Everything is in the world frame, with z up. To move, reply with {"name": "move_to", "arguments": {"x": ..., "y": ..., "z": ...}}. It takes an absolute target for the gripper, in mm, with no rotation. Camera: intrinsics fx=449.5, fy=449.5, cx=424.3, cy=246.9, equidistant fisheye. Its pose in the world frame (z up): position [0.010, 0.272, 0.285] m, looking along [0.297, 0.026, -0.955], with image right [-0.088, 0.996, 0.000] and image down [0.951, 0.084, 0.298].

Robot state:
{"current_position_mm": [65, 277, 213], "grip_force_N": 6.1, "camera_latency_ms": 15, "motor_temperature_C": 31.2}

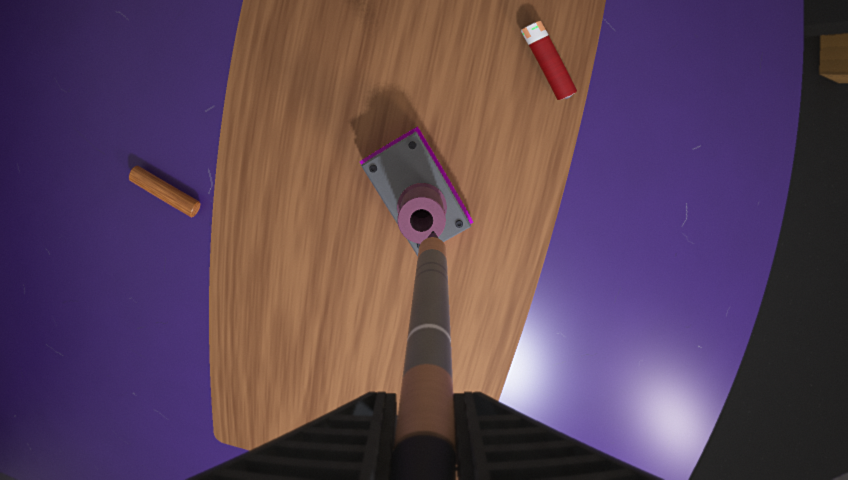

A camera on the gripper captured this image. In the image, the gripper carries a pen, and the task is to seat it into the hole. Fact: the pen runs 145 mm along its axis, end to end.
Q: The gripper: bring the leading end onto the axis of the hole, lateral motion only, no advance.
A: {"name": "move_to", "arguments": {"x": 69, "y": 272, "z": 213}}
